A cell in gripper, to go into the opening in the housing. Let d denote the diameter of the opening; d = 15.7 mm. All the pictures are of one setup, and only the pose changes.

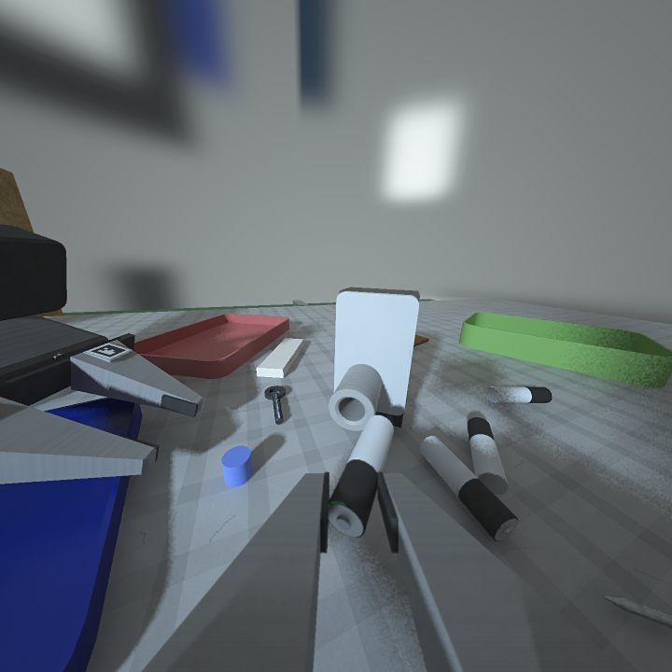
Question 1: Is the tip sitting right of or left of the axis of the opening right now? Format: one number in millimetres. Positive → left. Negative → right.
-17
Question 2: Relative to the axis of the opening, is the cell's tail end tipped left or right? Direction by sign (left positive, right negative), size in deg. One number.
7
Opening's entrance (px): (350, 411)

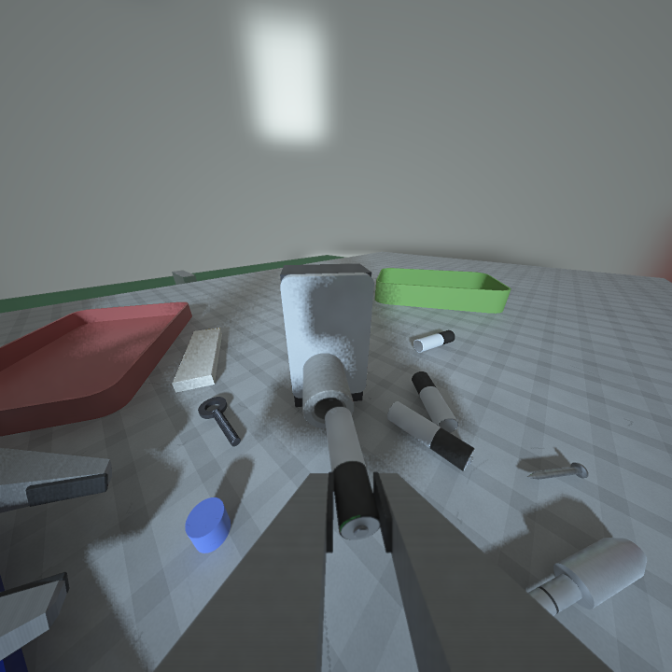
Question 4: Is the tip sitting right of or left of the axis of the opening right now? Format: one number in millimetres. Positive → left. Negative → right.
-4
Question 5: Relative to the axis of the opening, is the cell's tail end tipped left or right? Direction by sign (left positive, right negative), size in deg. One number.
0
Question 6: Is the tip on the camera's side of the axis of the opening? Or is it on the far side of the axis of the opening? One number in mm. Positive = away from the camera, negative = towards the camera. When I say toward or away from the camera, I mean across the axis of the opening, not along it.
5
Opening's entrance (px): (329, 410)

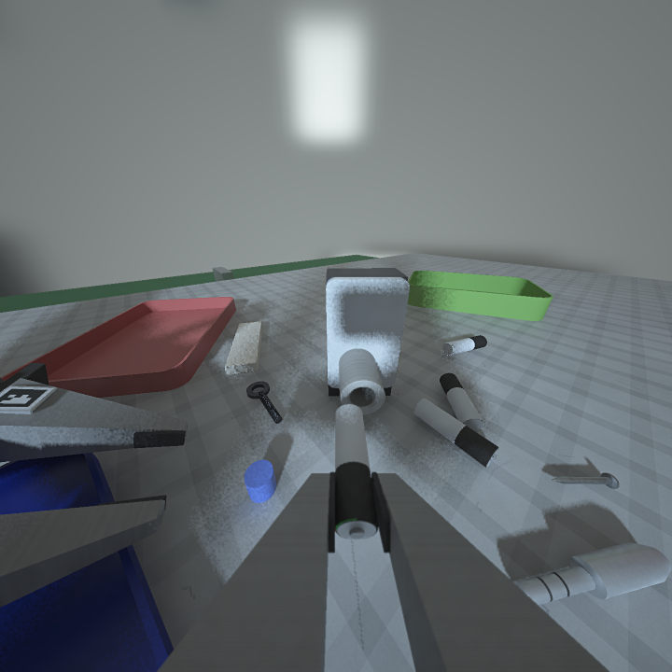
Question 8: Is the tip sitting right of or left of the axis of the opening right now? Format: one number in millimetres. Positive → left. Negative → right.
9
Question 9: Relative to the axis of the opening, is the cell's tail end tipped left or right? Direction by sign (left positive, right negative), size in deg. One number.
1
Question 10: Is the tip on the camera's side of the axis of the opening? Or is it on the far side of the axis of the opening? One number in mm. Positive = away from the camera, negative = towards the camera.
-4
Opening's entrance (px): (362, 398)

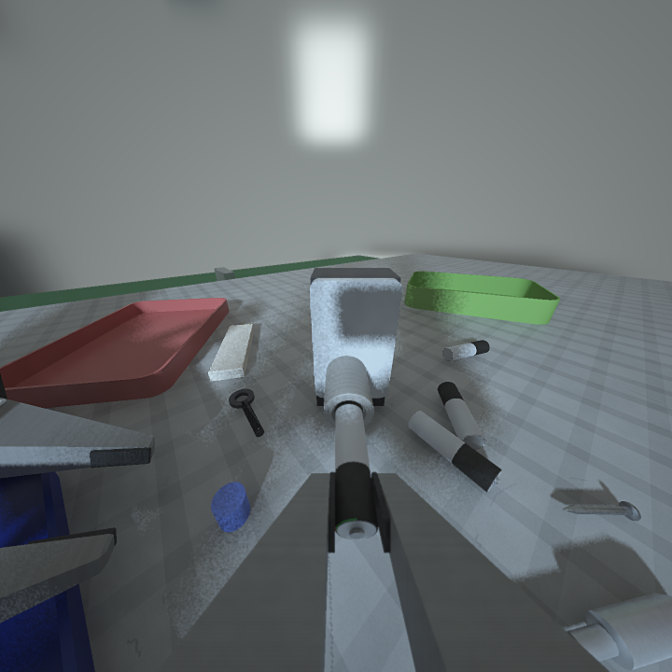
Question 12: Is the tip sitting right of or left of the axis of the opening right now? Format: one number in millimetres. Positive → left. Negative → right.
0
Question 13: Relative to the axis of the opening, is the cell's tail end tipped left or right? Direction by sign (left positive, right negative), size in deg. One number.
0
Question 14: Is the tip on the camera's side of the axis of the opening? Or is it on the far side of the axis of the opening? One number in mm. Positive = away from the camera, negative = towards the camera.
0
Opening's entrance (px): (348, 413)
